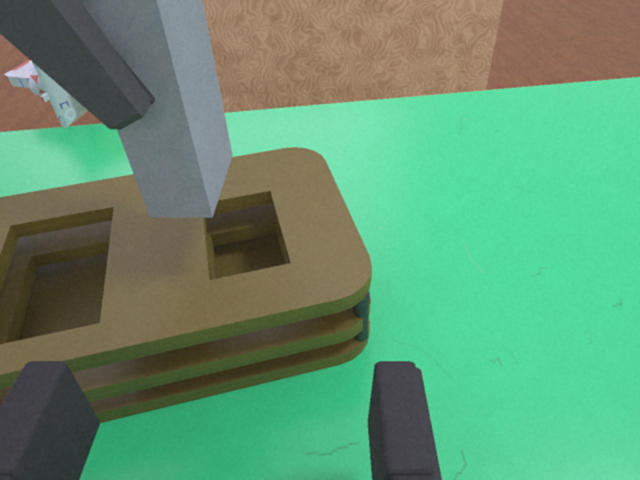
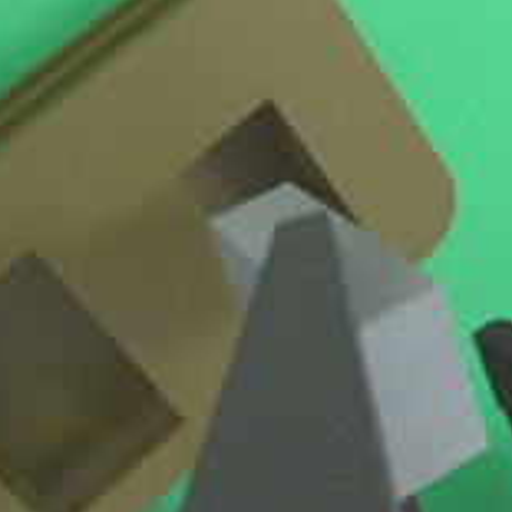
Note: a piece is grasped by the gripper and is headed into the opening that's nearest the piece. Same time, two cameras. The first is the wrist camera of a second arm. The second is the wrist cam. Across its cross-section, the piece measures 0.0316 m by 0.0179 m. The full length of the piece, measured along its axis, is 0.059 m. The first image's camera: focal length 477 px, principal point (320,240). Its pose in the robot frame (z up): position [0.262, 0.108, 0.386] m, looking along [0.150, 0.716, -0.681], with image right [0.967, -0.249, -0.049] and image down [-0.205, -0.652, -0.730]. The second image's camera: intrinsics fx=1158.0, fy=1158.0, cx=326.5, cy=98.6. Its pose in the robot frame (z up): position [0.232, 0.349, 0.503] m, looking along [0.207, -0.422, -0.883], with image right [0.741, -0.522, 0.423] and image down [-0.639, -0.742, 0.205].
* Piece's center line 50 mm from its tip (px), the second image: (391,371)

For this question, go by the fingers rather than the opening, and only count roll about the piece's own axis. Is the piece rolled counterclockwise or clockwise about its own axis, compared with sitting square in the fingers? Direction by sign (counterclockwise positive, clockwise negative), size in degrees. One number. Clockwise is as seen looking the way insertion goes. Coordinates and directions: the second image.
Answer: 0

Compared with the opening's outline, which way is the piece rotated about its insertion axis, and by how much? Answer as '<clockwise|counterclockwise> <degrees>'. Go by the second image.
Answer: clockwise 16

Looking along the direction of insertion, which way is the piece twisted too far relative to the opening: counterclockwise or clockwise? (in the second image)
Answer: clockwise
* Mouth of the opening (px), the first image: (242,231)
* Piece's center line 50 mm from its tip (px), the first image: (147,11)
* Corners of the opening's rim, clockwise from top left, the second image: (176,174), (269,97), (361,226), (276,301)

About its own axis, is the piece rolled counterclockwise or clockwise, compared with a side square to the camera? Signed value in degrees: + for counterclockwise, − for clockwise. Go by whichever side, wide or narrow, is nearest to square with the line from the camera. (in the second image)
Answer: -26
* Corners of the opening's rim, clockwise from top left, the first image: (201,203), (270,190), (290,263), (209,280)
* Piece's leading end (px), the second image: (272,269)
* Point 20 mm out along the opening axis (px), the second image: (311,229)
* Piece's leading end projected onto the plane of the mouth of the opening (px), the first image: (209,237)
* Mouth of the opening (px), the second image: (273,201)
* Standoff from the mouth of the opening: 0.0219 m

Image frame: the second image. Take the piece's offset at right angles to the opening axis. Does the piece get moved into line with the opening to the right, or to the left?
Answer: right

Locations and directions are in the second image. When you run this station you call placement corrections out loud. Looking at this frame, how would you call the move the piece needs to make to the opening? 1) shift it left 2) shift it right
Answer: 2

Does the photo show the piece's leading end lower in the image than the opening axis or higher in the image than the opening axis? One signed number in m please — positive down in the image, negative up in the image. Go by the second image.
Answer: 0.0063

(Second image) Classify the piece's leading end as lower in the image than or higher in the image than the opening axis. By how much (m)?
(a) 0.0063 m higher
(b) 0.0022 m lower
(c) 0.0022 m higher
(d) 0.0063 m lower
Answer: d
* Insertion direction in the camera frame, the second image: [-0.42, -0.20, 0.88]
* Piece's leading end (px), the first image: (194,184)

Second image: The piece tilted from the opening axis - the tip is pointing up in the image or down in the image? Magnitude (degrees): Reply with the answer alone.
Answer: 0 degrees
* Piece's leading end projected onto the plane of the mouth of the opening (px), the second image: (233,235)

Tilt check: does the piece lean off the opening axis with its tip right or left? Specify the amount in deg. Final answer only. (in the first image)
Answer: 0 degrees
